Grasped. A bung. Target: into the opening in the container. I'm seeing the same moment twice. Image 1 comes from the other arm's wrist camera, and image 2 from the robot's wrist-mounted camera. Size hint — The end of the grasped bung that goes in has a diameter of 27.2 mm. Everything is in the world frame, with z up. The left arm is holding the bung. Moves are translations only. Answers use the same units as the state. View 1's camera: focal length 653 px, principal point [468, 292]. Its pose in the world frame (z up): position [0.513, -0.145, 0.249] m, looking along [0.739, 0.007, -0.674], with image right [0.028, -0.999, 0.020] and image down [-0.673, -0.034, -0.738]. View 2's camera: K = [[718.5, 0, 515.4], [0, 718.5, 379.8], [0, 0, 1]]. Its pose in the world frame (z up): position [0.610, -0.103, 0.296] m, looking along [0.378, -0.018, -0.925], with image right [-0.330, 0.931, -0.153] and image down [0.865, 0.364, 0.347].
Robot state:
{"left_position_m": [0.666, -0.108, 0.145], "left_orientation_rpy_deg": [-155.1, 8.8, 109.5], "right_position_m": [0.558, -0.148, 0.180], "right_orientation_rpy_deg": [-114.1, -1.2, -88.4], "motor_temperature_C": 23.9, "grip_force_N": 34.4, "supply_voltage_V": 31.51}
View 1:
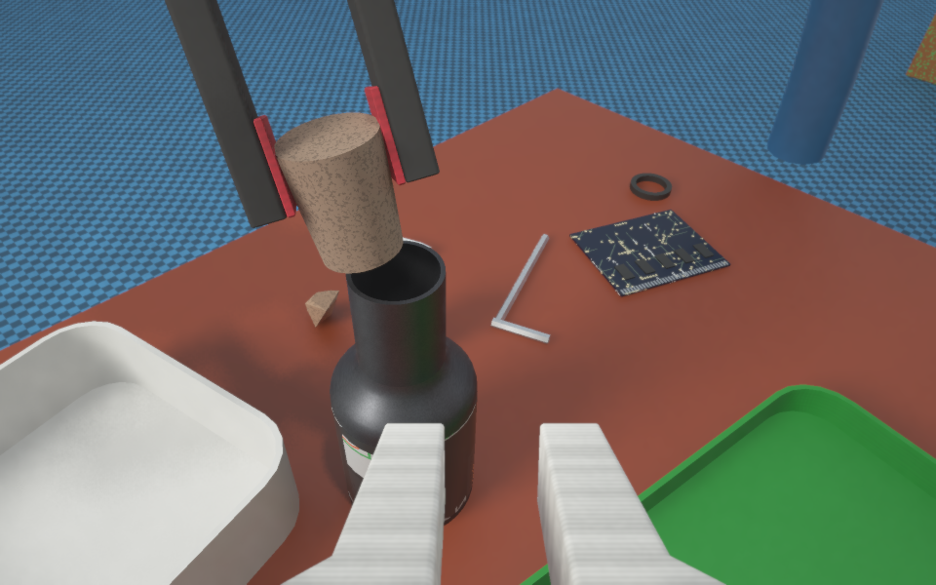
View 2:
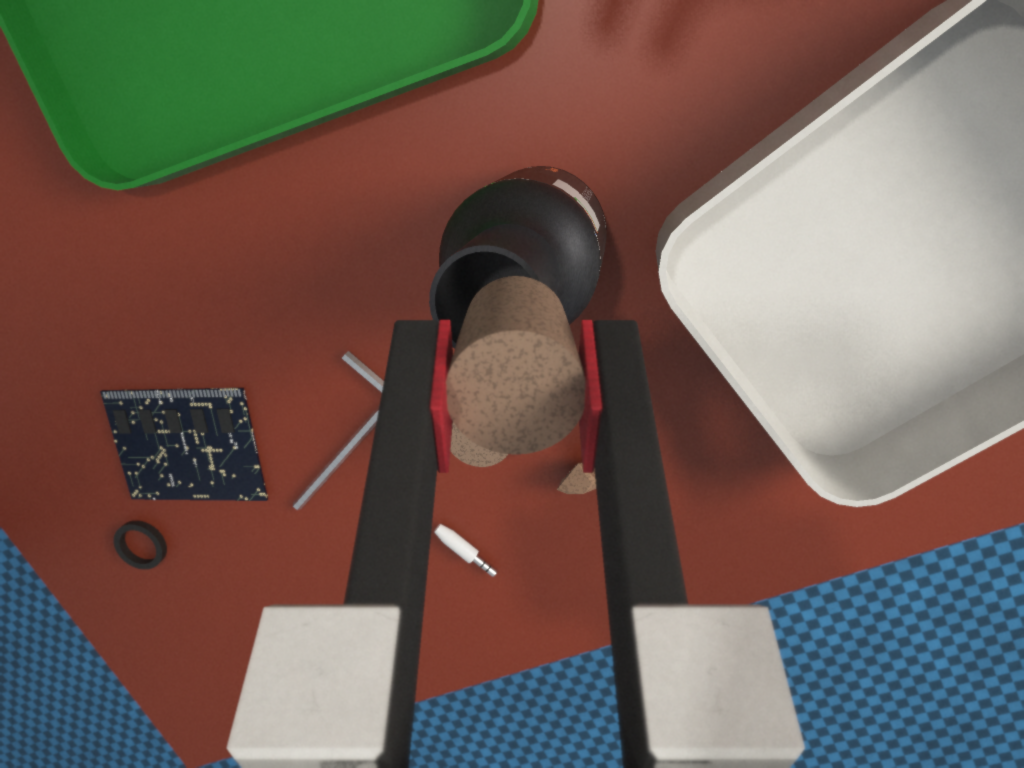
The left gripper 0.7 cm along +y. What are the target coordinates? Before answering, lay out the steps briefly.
Now at [0.666, -0.108, 0.145]
Move by [0.000, 0.007, 0.000]
x: 0.666 + 0.000 = 0.666
y: -0.108 + 0.007 = -0.101
z: 0.145 + 0.000 = 0.145
Answer: [0.666, -0.101, 0.145]

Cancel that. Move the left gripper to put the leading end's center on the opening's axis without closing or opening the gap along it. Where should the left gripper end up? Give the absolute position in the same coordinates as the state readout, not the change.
[0.667, -0.117, 0.145]
